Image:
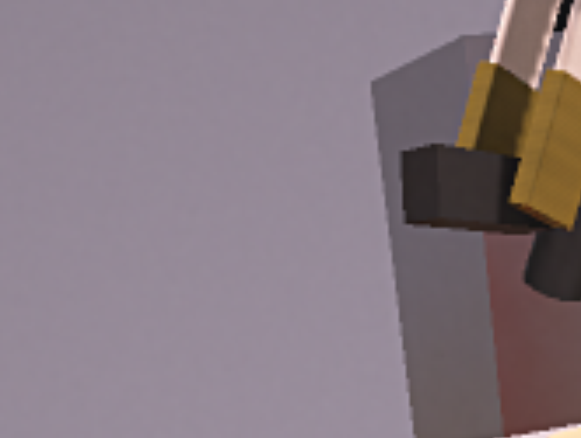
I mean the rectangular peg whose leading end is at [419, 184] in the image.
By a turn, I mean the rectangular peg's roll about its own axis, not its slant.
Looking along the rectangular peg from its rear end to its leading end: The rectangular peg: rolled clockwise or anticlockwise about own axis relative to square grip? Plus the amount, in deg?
Clockwise, 16°
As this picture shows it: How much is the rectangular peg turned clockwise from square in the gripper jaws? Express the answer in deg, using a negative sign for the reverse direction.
-16
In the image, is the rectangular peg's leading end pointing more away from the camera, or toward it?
Toward
